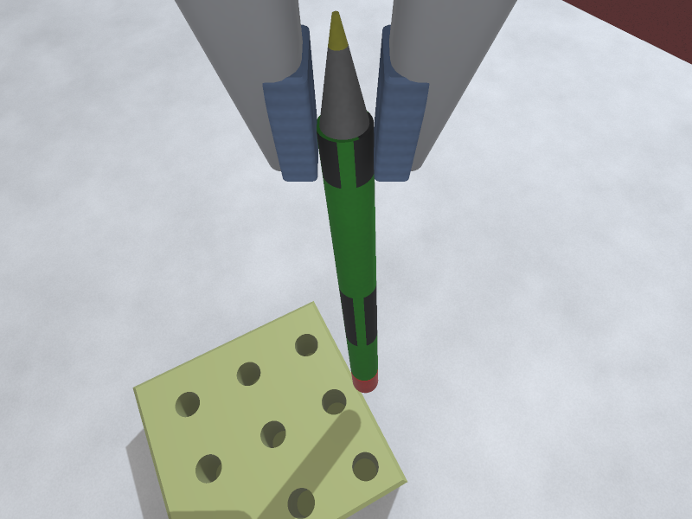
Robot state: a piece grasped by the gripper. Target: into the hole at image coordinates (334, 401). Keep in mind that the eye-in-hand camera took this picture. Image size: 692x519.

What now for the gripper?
Swing the piece's back end 7° down in the image, pivoting on its leading end. Move the piece 12 mm left and 3 mm down in the image. Then guide it straight in.

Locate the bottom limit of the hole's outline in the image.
(333, 414)

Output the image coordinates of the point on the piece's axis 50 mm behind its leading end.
(359, 311)

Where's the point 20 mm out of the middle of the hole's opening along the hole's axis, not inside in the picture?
(330, 390)

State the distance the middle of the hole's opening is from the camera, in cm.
18.1 cm

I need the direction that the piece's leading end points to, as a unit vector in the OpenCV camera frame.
[0.06, 0.59, 0.81]

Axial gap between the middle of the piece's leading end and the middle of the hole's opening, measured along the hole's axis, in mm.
Hard to tell from nearly end-on: about 15 to 34 mm. A side view would settle it.

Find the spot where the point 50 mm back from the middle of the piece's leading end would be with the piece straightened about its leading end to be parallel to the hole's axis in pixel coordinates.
(366, 333)

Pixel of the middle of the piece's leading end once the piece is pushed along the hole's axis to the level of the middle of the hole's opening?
(365, 393)

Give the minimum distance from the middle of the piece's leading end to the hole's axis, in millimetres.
12 mm
